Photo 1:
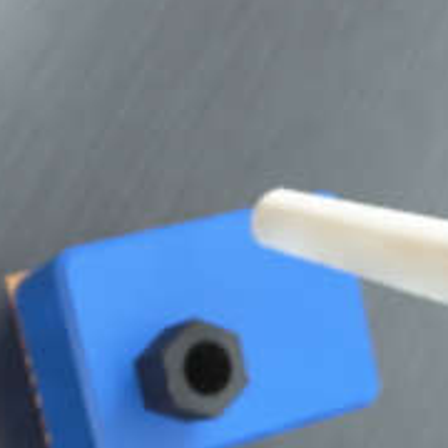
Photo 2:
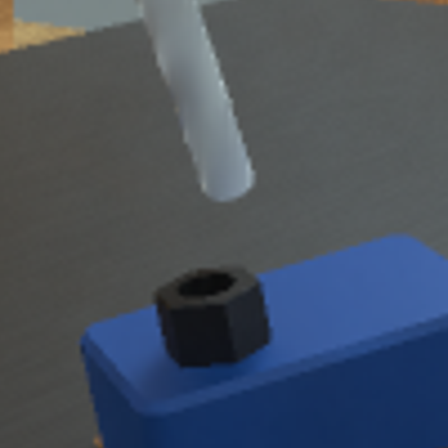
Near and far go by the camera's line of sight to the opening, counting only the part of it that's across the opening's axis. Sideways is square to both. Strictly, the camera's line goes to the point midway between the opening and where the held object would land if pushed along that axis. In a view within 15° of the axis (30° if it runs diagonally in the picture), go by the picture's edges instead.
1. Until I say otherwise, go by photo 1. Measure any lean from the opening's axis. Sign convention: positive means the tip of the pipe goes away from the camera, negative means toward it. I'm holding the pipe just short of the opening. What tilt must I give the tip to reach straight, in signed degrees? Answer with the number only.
-14
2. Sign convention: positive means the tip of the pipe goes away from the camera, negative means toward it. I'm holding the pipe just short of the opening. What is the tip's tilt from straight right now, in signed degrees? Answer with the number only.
14
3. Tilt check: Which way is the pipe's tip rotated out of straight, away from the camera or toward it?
The tip is rotated 14° away from the camera.
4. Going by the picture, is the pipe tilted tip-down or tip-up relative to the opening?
tip-up
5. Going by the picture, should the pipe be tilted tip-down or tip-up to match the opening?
tip-down
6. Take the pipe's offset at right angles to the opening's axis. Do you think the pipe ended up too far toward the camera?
No
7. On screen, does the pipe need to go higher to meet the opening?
No
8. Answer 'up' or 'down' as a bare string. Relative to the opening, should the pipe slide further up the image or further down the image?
down
